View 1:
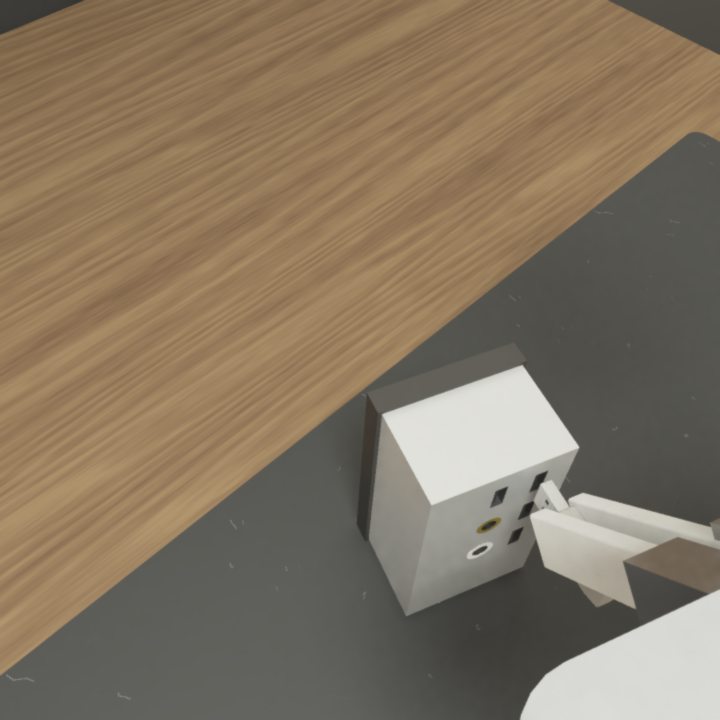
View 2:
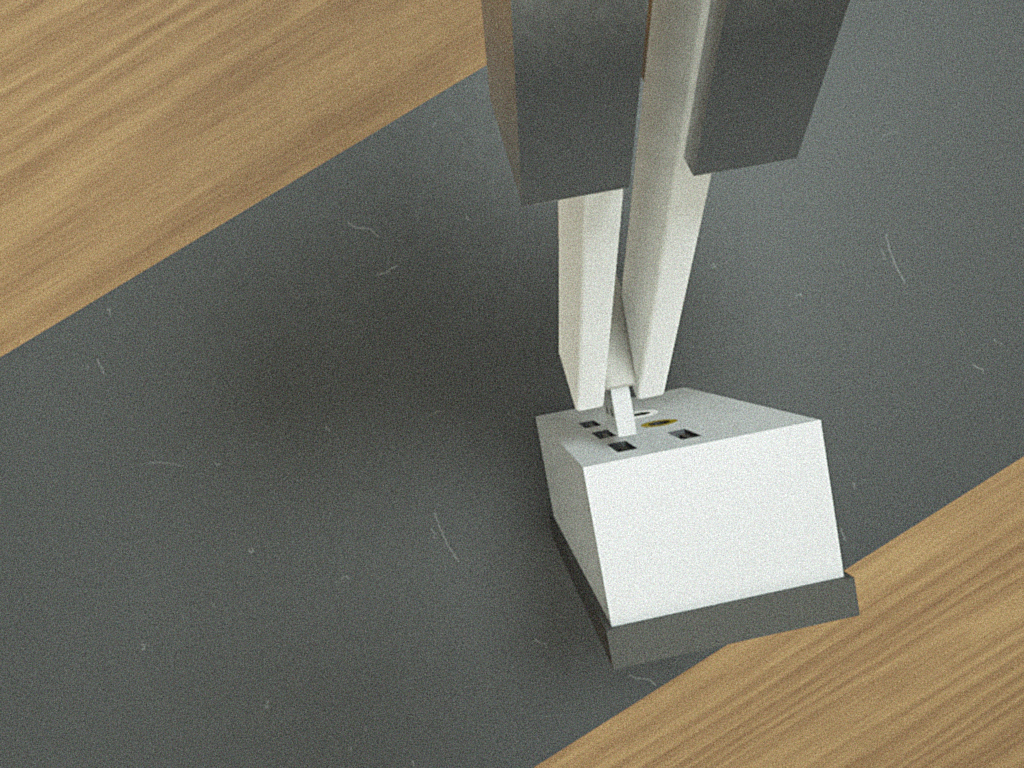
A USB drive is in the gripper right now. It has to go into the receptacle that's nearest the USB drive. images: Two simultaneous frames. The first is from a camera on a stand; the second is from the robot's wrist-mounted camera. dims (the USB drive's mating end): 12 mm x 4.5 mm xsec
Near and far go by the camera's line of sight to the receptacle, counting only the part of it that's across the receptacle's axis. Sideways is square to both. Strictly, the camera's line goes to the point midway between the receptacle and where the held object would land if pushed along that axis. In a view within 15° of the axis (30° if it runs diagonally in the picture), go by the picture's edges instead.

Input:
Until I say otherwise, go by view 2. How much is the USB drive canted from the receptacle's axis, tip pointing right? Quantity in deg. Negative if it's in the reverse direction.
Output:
0.0
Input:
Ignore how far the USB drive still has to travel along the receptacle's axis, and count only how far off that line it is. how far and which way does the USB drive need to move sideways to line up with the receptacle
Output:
1 mm left
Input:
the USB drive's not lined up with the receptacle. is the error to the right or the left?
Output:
to the right
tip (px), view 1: (542, 489)
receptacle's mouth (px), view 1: (538, 481)
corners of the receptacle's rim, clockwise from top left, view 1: (536, 475), (548, 470), (540, 488), (528, 492)
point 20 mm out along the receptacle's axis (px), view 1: (569, 530)
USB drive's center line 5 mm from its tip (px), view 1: (549, 502)
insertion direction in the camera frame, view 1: [-0.40, -0.74, 0.55]
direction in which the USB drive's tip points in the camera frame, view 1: [-0.40, -0.74, 0.55]
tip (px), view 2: (622, 432)
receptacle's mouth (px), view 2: (621, 446)
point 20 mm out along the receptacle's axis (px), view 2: (607, 367)
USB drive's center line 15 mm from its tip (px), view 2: (611, 372)
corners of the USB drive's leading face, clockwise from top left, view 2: (608, 431), (625, 427), (637, 434), (618, 438)
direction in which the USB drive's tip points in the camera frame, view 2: [0.18, 0.98, 0.09]
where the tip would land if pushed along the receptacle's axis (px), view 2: (624, 446)
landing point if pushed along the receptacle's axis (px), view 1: (537, 481)
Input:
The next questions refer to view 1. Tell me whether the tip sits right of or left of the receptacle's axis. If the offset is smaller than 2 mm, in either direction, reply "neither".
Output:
neither
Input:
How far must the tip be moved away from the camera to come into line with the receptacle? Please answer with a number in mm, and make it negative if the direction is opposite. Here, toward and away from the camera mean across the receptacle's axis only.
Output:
+1
